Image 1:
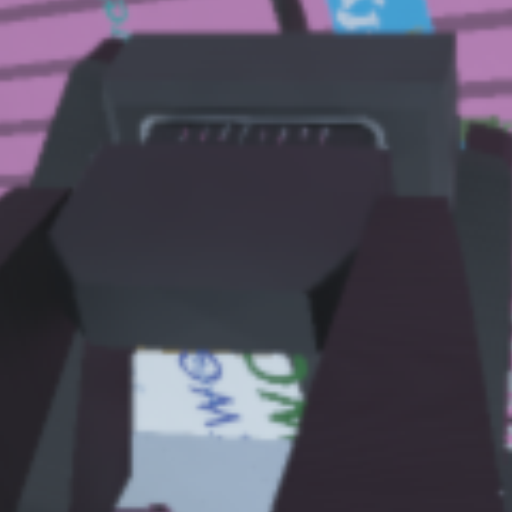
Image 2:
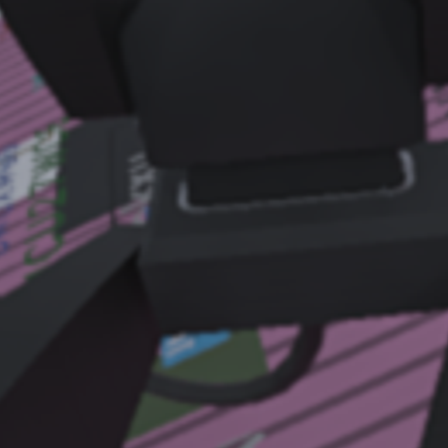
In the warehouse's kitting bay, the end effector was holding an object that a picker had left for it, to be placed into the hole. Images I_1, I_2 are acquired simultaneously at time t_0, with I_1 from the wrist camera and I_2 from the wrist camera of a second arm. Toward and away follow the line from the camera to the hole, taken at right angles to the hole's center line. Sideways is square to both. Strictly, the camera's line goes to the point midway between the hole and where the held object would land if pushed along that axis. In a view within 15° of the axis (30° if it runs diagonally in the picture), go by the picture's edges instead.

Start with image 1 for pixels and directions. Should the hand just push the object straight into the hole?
Yes. It's lined up and straight, so slide it straight in.
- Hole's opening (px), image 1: [261, 148]
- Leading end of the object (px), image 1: [261, 149]
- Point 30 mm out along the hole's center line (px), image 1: [201, 299]
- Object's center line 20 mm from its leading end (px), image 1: [222, 244]
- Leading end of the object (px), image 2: [295, 179]
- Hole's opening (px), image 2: [295, 180]
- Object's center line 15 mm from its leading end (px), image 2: [279, 85]
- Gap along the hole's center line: 0.1 mm
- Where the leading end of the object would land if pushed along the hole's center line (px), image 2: [295, 180]
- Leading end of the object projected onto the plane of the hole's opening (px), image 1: [261, 148]
